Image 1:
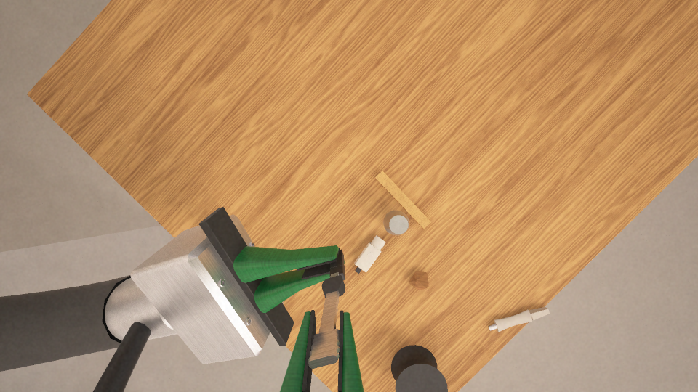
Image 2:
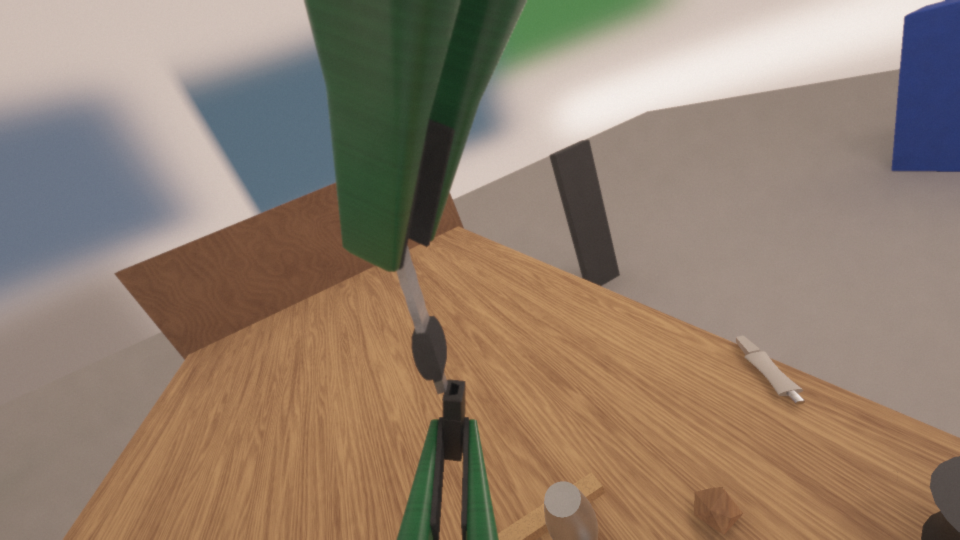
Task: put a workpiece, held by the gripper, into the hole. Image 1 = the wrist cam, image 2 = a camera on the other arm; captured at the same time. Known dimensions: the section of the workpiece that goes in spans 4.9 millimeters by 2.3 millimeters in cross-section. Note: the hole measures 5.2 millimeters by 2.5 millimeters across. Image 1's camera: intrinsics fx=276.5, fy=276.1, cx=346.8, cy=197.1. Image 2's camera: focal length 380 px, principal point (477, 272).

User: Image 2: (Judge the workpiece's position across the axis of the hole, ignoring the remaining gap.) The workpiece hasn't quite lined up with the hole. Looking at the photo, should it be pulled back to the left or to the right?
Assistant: It should be pulled back to the right.
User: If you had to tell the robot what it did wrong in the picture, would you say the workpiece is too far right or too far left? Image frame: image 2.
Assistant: I'd say it's too far left.
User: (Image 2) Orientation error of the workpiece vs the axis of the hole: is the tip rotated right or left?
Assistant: right
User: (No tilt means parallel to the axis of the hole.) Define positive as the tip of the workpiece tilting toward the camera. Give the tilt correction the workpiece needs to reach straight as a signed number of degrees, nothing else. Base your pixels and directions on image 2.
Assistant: -2
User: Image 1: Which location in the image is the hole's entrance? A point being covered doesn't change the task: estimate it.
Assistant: (337, 278)
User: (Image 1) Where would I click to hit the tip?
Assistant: (335, 274)
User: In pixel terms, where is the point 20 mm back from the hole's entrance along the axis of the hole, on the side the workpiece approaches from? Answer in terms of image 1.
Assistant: (337, 303)
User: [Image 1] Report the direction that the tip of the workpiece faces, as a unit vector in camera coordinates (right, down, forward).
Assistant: [0.02, -0.18, 0.98]
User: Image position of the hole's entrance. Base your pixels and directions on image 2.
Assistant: (454, 389)
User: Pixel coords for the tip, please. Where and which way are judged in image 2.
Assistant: (443, 388)
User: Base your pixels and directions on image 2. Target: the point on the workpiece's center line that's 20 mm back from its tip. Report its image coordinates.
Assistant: (424, 331)
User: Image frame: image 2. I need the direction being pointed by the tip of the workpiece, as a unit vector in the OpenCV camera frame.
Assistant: [0.19, 0.87, 0.45]
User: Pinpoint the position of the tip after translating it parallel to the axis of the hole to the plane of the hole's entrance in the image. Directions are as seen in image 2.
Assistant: (443, 389)
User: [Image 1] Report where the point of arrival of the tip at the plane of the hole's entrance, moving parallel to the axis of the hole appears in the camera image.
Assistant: (335, 274)
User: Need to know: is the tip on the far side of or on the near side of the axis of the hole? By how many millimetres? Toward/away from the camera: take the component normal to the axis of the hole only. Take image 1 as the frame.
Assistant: near side, 2.9 mm
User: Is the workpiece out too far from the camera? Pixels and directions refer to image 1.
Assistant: No
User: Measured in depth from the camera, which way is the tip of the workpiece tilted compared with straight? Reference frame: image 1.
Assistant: Away from the camera
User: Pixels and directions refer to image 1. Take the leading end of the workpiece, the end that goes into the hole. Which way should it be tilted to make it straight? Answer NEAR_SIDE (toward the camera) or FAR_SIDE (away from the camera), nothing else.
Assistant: NEAR_SIDE
